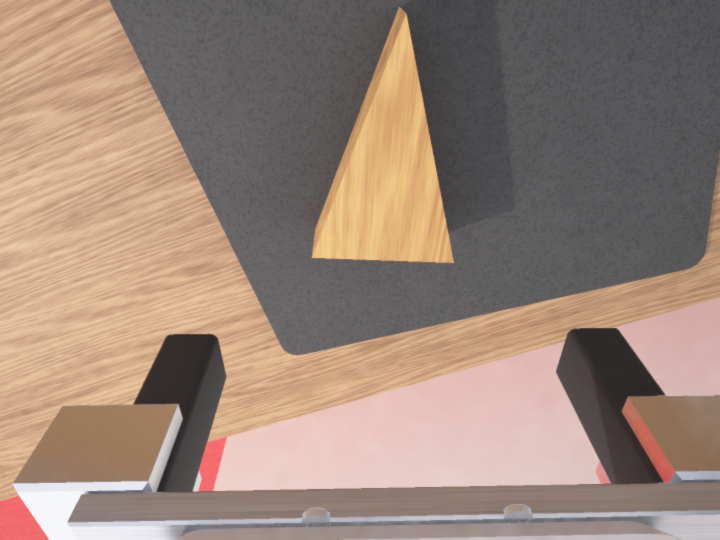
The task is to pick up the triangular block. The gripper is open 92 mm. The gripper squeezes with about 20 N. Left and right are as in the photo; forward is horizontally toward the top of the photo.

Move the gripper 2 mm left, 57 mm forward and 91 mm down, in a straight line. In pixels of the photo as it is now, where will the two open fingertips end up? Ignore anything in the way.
(249, 67) and (501, 64)

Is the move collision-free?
Yes.
